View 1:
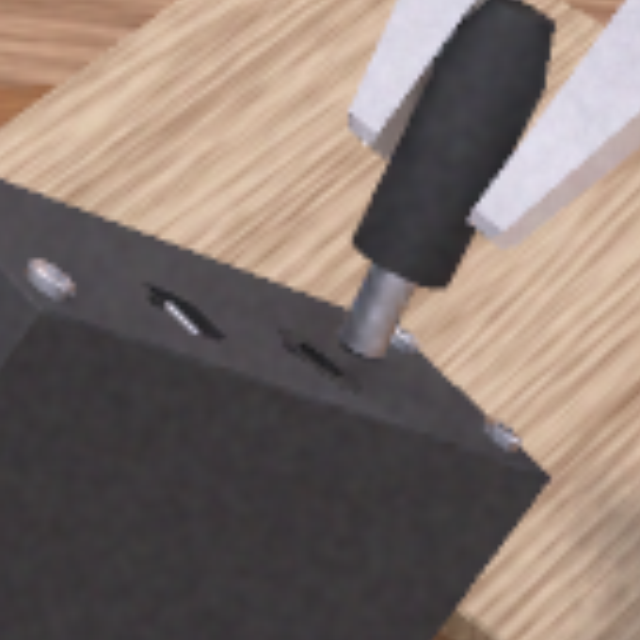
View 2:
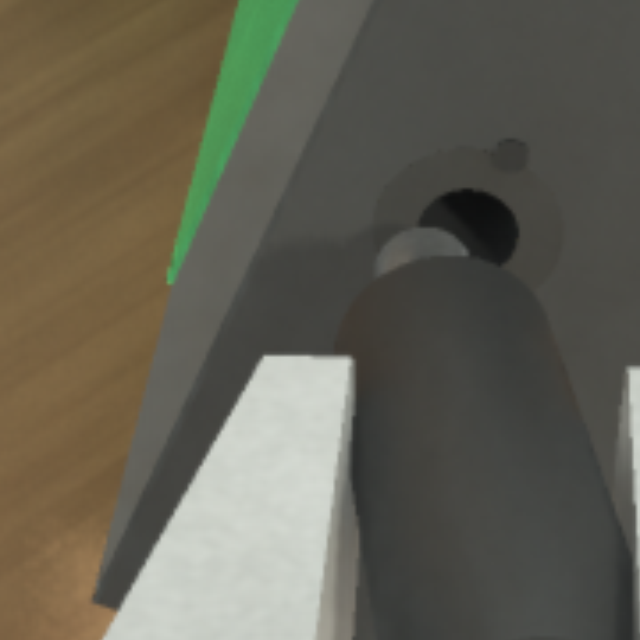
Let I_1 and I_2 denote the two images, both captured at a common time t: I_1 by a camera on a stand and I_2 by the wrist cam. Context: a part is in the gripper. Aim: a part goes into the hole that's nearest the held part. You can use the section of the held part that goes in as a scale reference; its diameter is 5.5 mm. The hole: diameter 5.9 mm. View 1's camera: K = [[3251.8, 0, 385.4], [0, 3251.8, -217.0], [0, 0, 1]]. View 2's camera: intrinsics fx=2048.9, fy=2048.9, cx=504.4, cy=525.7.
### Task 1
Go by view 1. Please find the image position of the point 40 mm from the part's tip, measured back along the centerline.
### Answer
x=517, y=21

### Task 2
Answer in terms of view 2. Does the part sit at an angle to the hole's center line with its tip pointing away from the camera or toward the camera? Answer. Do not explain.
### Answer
Away

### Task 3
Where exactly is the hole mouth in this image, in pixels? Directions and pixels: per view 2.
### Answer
x=468, y=233

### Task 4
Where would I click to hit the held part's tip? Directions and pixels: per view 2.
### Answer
x=421, y=265

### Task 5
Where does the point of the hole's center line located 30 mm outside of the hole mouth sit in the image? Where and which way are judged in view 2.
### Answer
x=448, y=574

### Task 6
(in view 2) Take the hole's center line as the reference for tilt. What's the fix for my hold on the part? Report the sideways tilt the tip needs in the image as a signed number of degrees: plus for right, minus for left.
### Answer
8°

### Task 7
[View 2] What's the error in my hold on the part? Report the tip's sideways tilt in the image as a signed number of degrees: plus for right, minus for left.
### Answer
-8°

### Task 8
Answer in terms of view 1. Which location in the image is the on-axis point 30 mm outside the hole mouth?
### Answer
x=484, y=135

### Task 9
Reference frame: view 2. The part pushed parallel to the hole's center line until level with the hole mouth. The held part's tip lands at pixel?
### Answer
x=423, y=236

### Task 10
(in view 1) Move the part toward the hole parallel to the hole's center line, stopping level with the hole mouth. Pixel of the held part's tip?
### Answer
x=339, y=374

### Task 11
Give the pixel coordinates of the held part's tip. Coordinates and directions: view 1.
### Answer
x=356, y=351

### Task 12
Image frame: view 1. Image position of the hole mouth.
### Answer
x=320, y=360

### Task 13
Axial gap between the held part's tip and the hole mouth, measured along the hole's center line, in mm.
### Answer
3 mm

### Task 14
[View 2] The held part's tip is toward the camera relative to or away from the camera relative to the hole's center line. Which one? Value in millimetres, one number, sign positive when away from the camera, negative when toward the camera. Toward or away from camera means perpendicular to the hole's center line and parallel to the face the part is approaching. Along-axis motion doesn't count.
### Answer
0

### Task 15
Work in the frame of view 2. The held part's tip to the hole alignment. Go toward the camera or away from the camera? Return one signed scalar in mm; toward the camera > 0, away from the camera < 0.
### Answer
0

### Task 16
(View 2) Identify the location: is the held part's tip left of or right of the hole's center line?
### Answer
Left
